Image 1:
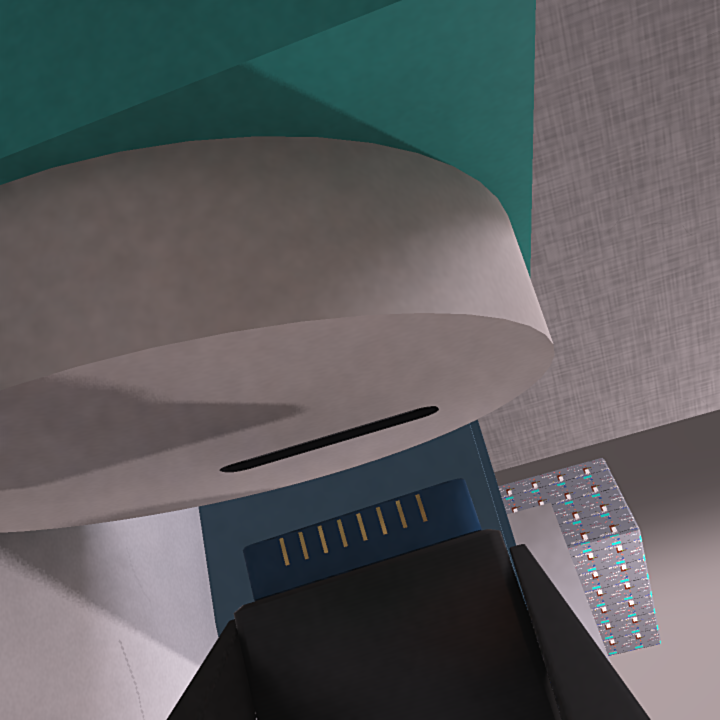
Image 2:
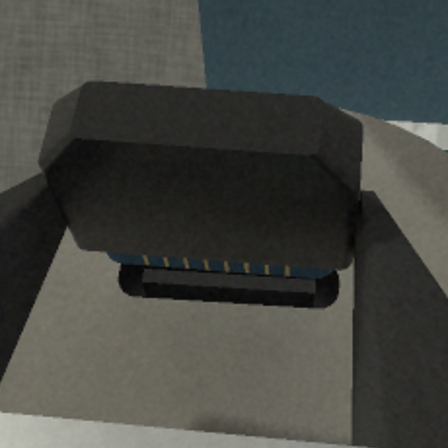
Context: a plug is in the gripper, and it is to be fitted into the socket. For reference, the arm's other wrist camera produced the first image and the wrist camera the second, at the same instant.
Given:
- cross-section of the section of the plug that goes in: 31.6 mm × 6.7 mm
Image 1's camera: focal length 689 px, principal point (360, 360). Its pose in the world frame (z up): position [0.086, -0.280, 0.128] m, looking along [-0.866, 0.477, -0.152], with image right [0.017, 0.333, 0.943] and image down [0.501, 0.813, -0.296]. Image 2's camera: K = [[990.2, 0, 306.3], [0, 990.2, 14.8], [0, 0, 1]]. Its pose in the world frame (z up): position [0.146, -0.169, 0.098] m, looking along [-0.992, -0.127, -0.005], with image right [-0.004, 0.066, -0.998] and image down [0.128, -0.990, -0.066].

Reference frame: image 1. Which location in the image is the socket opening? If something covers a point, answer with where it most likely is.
(327, 440)

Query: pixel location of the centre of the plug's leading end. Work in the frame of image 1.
(352, 514)

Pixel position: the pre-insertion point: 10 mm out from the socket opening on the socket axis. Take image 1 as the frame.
(344, 511)

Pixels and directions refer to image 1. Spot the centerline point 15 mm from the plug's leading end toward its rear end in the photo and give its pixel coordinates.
(385, 628)

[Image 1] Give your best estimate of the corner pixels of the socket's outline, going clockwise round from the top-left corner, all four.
(212, 469), (435, 403), (441, 412), (233, 473)

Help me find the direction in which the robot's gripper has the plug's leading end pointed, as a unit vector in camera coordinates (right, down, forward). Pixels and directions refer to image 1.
[-0.28, -0.91, 0.31]

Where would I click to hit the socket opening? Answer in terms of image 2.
(229, 278)

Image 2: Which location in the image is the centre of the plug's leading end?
(220, 248)

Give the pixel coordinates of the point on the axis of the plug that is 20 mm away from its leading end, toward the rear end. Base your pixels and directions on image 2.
(209, 182)

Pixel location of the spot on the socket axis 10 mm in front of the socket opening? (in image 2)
(227, 250)

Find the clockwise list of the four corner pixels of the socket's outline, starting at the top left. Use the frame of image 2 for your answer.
(123, 248), (340, 262), (338, 310), (114, 295)

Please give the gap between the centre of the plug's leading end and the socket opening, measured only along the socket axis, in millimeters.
10.6

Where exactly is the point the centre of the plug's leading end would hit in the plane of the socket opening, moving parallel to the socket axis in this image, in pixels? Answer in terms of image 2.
(222, 278)

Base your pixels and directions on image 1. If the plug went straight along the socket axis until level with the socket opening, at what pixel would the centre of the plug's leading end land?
(334, 438)

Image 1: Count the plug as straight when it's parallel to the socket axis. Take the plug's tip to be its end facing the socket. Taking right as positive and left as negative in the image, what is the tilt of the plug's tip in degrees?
-2°

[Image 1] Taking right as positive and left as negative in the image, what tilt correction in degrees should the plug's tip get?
2°

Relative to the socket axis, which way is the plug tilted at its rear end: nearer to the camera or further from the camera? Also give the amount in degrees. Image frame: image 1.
1° nearer

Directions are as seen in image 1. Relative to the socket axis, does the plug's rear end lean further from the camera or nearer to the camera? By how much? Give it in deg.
1° nearer
